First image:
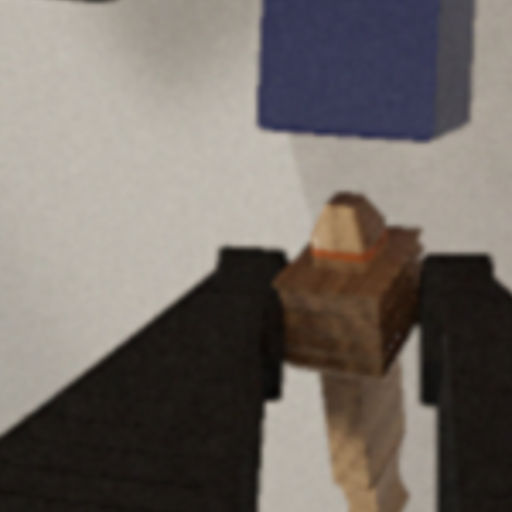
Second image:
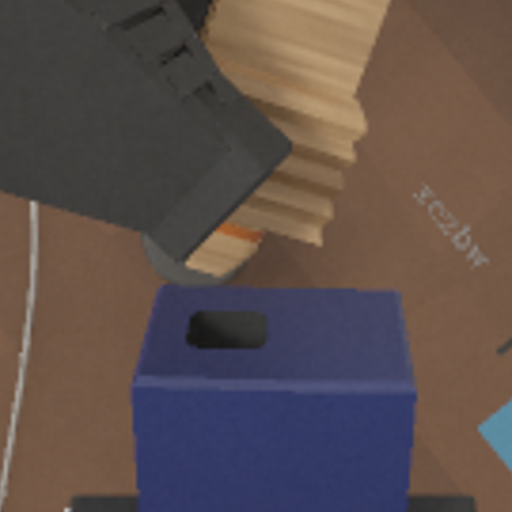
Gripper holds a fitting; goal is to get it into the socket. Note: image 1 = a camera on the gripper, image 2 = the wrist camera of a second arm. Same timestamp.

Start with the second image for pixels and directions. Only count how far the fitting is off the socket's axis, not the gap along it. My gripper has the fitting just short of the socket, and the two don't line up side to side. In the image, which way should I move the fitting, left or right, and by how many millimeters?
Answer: Right, 2.0 mm
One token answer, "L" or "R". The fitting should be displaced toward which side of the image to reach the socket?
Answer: R
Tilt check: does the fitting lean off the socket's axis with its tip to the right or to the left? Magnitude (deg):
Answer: 19 deg left
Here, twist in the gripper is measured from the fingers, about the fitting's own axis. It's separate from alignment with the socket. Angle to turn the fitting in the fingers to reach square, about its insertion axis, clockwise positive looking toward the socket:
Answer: +20°
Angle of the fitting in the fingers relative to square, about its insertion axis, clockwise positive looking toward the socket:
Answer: -20°
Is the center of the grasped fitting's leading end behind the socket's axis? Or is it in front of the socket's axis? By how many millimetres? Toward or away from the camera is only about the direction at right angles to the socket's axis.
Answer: 0.8 mm in front
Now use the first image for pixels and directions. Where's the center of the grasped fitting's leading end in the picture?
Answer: (345, 199)
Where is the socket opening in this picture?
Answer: (361, 132)
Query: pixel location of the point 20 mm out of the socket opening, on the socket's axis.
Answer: (352, 307)
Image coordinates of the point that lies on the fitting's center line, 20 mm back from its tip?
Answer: (360, 347)
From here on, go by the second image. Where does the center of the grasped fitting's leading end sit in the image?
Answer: (205, 263)
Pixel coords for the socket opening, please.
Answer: (227, 329)
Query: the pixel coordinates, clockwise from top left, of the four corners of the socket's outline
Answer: (191, 309), (268, 311), (265, 350), (183, 347)
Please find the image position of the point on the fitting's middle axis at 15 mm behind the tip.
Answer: (259, 112)
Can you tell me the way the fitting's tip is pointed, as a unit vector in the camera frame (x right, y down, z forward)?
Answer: [-0.33, 0.90, 0.27]
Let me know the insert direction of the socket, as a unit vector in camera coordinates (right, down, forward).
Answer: [-0.01, 0.95, 0.32]
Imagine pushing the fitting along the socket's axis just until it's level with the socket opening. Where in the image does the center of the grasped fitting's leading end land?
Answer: (206, 333)
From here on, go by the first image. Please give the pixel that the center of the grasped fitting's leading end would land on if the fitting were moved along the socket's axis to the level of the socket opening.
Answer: (348, 133)
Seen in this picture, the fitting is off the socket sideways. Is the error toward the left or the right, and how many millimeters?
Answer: Toward the left, 1.4 mm
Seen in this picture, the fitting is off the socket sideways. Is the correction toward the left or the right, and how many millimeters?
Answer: Toward the right, 1.4 mm
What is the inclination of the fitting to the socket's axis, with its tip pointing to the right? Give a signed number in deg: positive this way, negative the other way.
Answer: -7
